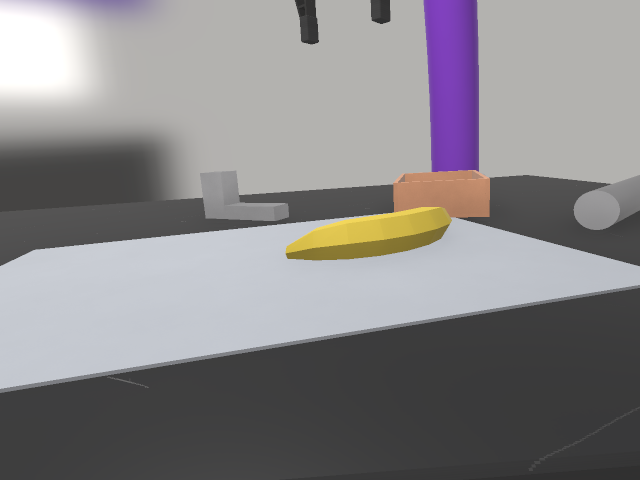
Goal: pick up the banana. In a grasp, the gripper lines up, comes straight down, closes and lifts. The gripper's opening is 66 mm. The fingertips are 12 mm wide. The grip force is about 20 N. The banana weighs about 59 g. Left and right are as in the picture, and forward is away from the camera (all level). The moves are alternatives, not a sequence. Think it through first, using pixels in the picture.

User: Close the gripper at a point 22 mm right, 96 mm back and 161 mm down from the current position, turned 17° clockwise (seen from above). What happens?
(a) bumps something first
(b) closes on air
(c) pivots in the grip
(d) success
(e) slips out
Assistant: Open fingertips: (364, 232) and (430, 245)
Their height above the table: 7 mm
Way in: clear.
The fingers overlap it by 18 mm from their tips.
Width at the pads: 29 mm
Once gripped, the pads press on it about 5° from head-on.
Weight: about 59 g
Center of mass: (392, 231), 8 mm horizontally from the middle of where it's gripped
The pads can hold that.
Answer: d

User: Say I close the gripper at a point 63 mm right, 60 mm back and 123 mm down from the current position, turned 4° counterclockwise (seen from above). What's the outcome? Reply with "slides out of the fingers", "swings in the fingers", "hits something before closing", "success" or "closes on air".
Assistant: Open fingertips: (398, 177) and (482, 176)
Their height above the table: 45 mm
Way in: clear.
Between the pads: nothing. They close 23 mm short of it.
Answer: closes on air

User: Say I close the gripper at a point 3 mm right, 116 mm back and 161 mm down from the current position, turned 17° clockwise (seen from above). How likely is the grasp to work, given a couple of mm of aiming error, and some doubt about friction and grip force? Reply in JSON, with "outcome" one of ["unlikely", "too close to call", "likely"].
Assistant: Open fingertips: (341, 239) and (406, 255)
Their height above the table: 6 mm
Way in: clear.
The fingers overlap it by 18 mm from their tips.
Width at the pads: 32 mm
Once gripped, the pads press on it about 5° from head-on.
Weight: about 59 g
Center of mass: (392, 231), 26 mm horizontally from the middle of where it's gripped
The pads can hold that.
Answer: {"outcome": "likely"}

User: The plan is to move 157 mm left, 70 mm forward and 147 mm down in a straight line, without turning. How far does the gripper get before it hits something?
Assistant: Path of the gripper's tip: (343, 32) to (205, 204)
Height above the table: 168 mm to 21 mm
Nothing is in the way.
Answer: All the way

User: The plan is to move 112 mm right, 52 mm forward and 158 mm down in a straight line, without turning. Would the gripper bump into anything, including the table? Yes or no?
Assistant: Path of the gripper's tip: (343, 32) to (453, 199)
Height above the table: 168 mm to 10 mm
After 169 mm, a finger hits the tray at (483, 176).
Answer: Yes

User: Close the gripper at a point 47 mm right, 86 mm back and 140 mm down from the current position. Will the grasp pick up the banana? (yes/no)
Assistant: Open fingertips: (385, 202) and (471, 205)
Their height above the table: 28 mm
Way in: clear.
Between the pads: nothing. They close 3 mm short of it.
Answer: no
